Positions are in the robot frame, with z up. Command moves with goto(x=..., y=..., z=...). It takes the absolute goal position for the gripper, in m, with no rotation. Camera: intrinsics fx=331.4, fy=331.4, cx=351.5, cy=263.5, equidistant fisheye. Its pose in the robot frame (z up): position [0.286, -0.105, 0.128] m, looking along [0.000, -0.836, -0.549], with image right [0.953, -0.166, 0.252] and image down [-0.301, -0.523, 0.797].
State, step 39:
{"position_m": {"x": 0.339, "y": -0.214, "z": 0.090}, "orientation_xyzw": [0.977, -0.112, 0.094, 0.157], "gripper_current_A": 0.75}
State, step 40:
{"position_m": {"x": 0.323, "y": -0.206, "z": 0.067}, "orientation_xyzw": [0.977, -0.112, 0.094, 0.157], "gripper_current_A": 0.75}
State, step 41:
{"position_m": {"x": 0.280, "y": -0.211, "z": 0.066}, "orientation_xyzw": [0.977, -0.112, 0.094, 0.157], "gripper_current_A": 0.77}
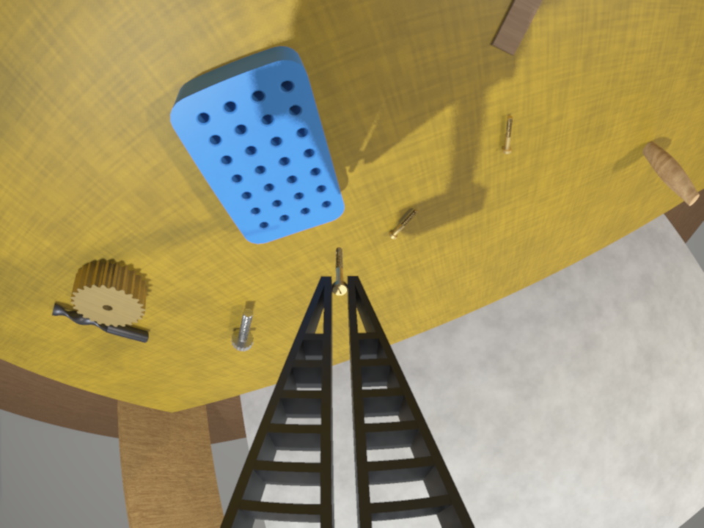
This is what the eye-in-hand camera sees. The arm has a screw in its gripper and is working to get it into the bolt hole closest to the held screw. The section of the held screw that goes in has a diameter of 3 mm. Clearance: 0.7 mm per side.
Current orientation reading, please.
[0.977, -0.112, 0.094, 0.157]
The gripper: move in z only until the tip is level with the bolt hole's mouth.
goto(x=0.280, y=-0.211, z=0.038)
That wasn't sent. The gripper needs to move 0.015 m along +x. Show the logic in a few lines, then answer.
Now at {"x": 0.280, "y": -0.211, "z": 0.066}
Move by {"x": 0.015, "y": 0.000, "z": 0.000}
x: 0.280 + 0.015 = 0.295
y: -0.211 + 0.000 = -0.211
z: 0.066 + 0.000 = 0.066
Answer: goto(x=0.295, y=-0.211, z=0.066)
